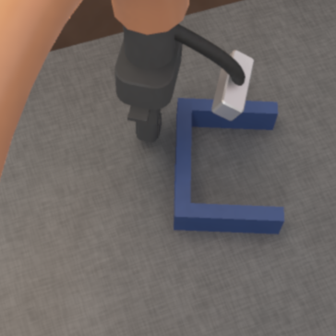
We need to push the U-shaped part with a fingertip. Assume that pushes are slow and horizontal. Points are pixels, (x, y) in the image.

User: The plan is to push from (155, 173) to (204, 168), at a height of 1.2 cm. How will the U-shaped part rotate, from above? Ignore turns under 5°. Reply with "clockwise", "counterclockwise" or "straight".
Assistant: straight
